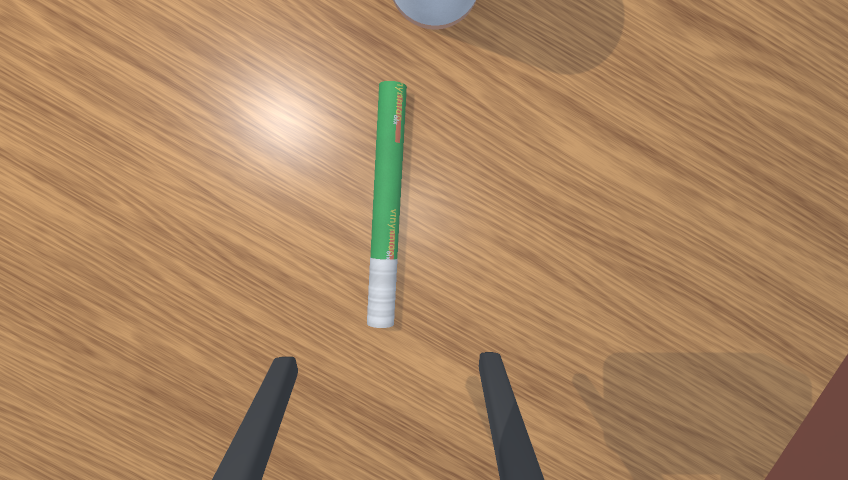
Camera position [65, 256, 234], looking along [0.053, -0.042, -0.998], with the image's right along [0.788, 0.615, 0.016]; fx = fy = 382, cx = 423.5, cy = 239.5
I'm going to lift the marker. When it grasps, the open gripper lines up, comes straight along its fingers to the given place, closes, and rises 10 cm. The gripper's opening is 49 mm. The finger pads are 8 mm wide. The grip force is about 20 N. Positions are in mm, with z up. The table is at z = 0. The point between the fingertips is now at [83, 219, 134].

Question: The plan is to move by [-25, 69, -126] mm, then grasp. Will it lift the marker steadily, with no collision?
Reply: No

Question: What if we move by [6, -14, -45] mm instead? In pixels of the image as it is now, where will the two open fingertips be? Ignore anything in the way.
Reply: [324, 356] and [450, 354]

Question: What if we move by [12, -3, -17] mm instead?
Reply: [338, 373] and [492, 370]

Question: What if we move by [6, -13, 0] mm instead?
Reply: [286, 413] and [466, 408]

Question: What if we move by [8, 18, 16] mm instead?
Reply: [350, 351] and [566, 346]

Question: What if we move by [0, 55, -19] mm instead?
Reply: [422, 204] and [578, 201]

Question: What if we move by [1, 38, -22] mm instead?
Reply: [391, 247] and [543, 244]

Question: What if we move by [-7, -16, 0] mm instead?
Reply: [242, 395] and [424, 391]
